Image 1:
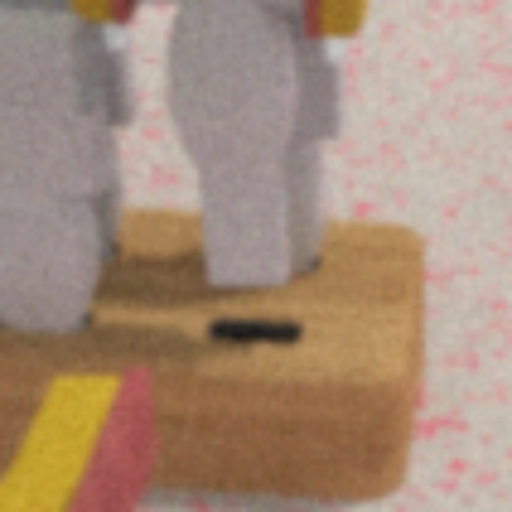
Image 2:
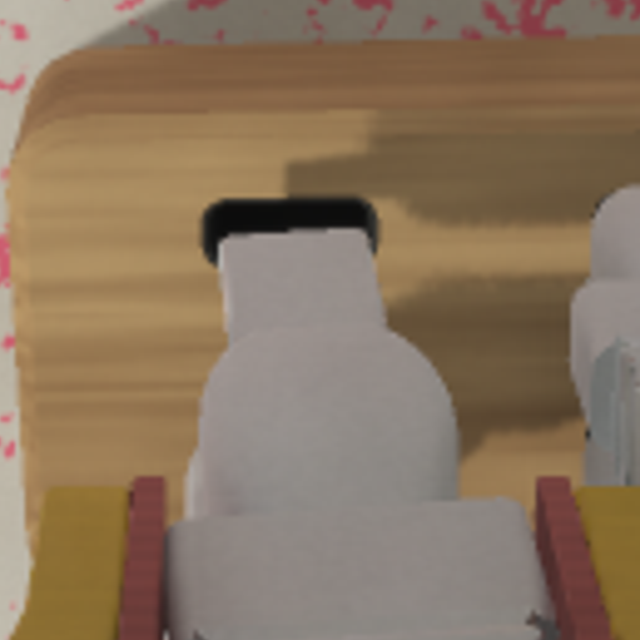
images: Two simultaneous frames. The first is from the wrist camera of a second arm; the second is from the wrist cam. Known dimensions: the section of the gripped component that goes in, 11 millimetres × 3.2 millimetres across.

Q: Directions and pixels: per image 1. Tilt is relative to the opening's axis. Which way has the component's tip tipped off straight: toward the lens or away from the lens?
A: Toward the lens, by 9.8°.

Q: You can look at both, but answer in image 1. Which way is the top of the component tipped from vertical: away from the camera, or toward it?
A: away

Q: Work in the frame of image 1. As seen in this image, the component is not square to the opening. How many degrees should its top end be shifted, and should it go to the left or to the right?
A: 1.7 degrees, to the right

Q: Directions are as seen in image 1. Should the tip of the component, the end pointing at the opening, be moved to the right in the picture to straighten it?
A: No

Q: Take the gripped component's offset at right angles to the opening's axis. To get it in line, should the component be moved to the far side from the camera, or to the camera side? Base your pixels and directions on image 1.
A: To the far side from the camera, 2.0 mm.
